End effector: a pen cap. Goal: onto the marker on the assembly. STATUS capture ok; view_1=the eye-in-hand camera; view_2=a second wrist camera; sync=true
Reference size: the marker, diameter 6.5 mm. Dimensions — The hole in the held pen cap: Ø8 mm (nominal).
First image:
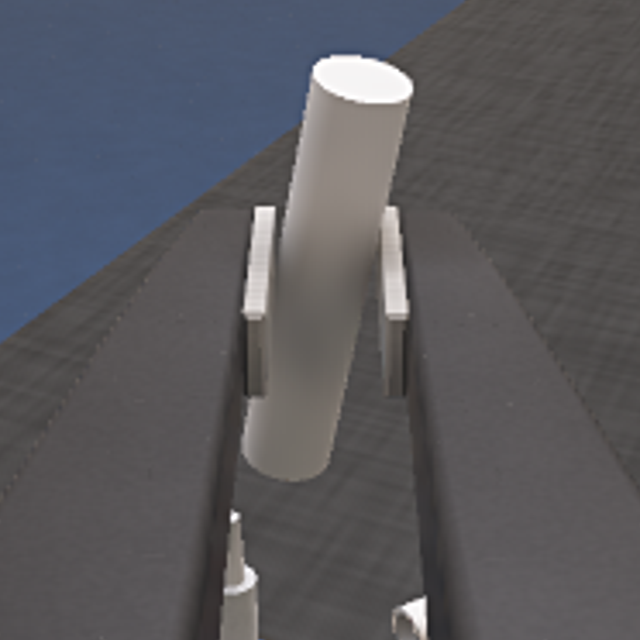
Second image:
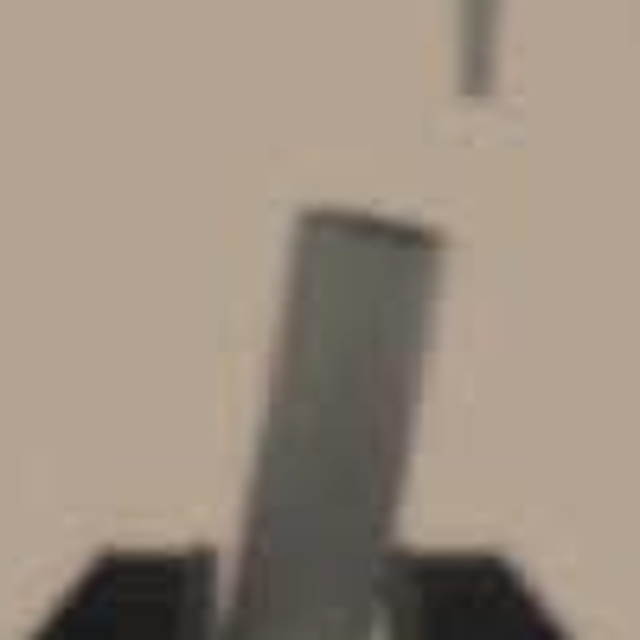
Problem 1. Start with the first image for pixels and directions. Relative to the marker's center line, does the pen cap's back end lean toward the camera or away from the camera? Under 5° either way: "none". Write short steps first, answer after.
If it were straight, the pen cap would be seen about 57° from end-on
It's seen about 50° from end-on
Its back end leans 57 - 50 = 7° toward the camera, so its leading end points away from the camera
Answer: toward
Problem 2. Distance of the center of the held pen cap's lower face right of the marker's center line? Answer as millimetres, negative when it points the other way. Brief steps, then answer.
Leading end at (285, 452), marker at (231, 516)
Gap along the axis ≈ 8.9 mm
Pushed straight on, it lands at (285, 515)
Its miss has a component of 54.2 px right
Scale that way ≈ 8.25 px/mm
Offset = 54.2 / 8.25 = 6.6 mm
Answer: 6.6
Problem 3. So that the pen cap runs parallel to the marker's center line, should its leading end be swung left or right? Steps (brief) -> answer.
Leading end at (285, 452)
50 mm back along its center line: (362, 82)
If it were straight, that would be at (283, 52)
The difference has a component of 75.4 px right
At about 9.35 px/mm, that's 75.4 / 9.35 = 8.1 mm
Its back end leans asin(8.1 / 50) = 9° that way, so its leading end points left
Answer: right
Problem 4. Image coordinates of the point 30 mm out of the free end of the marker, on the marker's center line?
(227, 293)
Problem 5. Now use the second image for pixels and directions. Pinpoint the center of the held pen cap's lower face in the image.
(374, 224)
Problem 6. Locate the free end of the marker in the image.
(476, 96)
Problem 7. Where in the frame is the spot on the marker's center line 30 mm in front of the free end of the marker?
(464, 517)
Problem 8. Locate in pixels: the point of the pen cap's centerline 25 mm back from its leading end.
(309, 577)
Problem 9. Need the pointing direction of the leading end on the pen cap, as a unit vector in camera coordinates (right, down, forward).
[0.17, -0.97, -0.19]
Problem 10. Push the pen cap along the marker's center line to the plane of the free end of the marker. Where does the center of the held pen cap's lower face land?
(376, 95)
